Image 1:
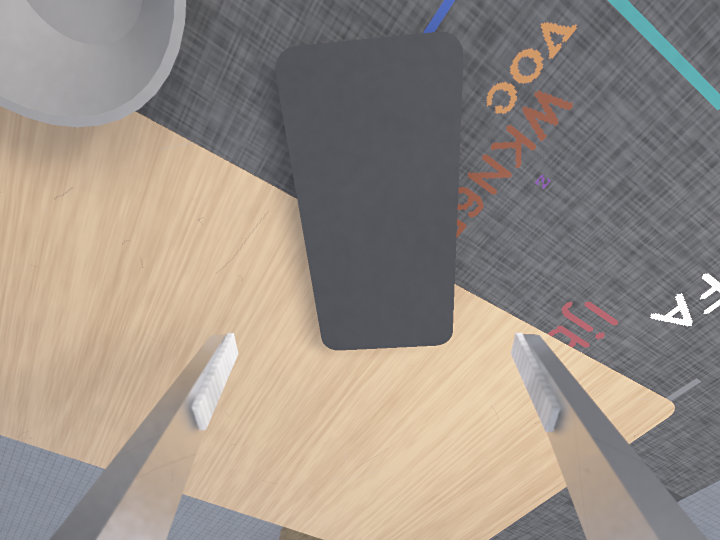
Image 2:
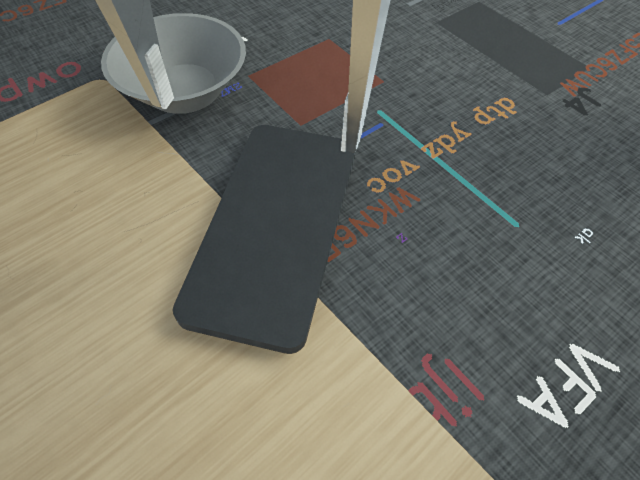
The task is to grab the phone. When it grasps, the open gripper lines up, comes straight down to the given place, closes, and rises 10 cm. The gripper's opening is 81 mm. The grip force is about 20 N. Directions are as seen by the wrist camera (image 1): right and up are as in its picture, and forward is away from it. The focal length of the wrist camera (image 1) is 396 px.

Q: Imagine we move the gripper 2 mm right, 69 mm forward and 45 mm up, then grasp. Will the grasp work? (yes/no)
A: yes
